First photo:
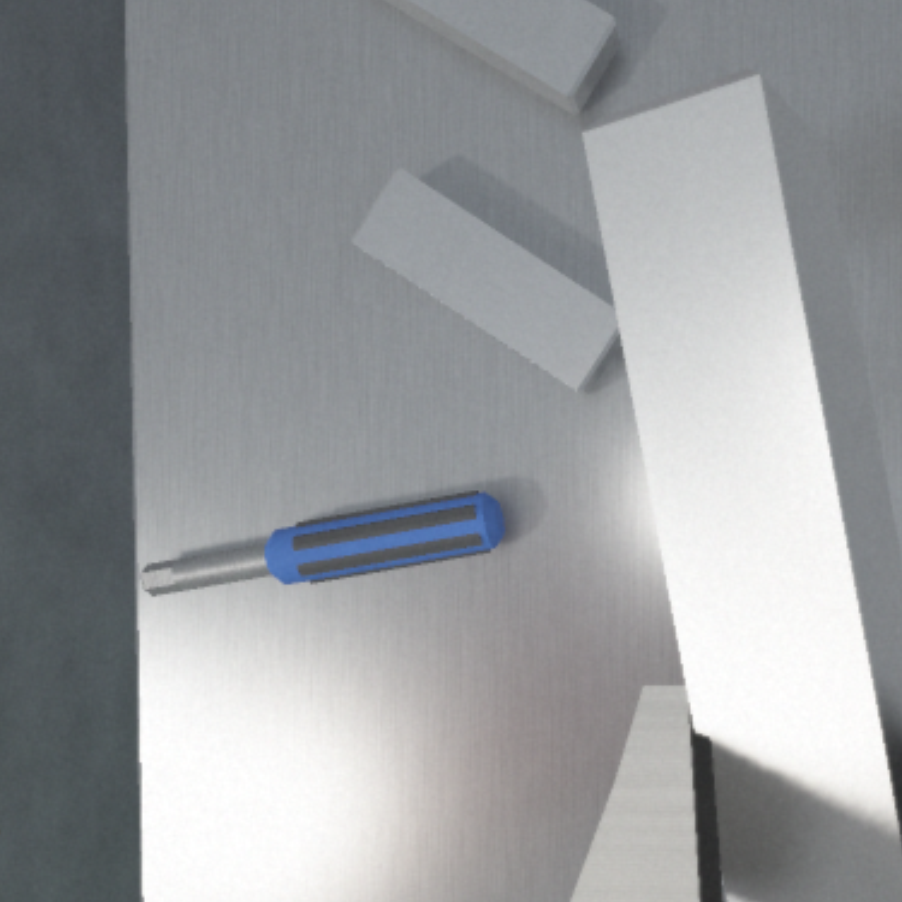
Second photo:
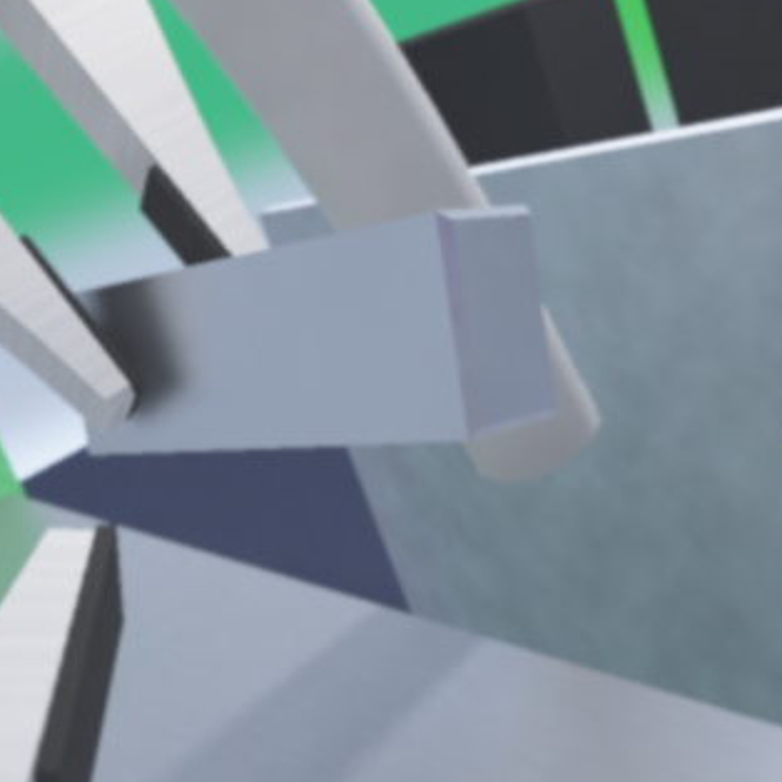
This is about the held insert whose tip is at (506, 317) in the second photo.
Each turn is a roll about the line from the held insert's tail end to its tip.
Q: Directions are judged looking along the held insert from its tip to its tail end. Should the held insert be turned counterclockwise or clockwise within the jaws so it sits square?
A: counterclockwise
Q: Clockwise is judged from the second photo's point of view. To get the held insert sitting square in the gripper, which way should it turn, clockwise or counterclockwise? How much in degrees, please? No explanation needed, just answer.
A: counterclockwise, 22°
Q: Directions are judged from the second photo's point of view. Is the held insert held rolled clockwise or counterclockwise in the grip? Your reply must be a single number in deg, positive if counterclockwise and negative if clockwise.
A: -22
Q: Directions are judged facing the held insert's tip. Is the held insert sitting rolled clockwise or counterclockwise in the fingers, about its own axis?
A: clockwise
